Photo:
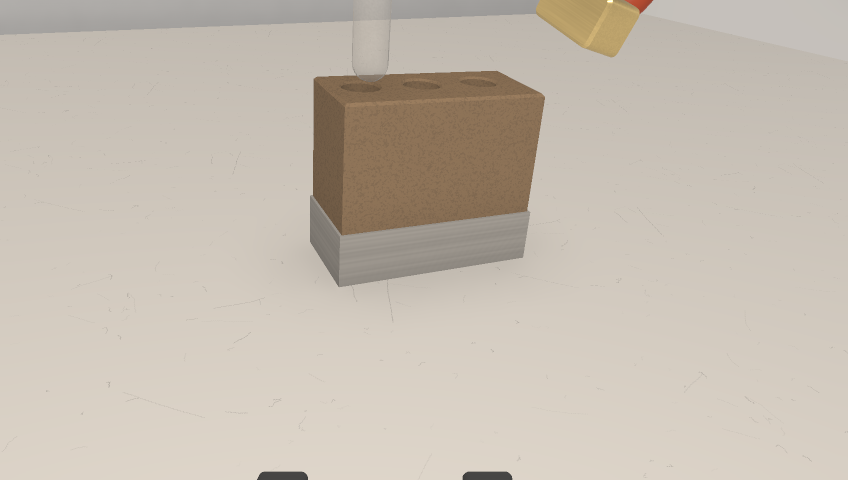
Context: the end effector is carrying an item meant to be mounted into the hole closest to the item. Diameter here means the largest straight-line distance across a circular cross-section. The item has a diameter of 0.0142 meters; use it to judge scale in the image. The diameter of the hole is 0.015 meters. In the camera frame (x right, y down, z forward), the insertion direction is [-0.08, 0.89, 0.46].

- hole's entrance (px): (360, 86)
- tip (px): (369, 81)
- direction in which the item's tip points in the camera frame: [-0.08, 0.89, 0.46]
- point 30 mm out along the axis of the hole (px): (363, 5)
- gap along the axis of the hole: 2 mm
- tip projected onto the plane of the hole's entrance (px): (369, 85)

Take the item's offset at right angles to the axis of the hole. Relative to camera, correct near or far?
Near

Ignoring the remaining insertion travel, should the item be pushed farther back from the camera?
No.
